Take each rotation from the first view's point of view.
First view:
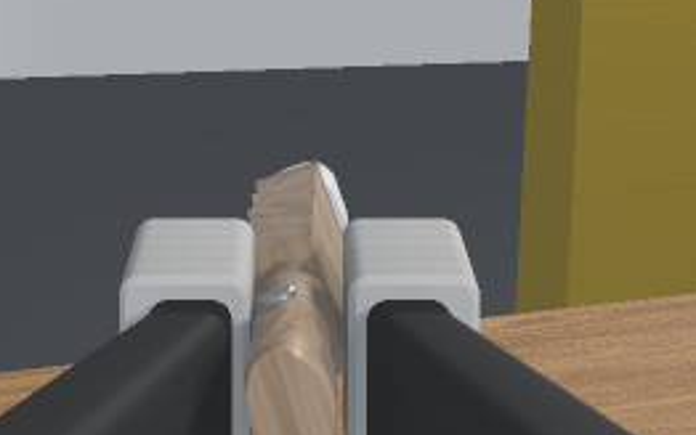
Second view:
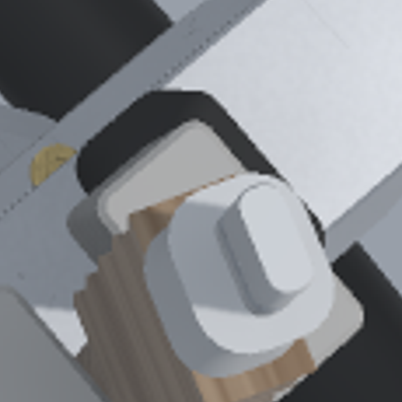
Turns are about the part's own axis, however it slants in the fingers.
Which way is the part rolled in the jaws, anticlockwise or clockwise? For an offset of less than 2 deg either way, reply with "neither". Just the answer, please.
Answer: Anticlockwise
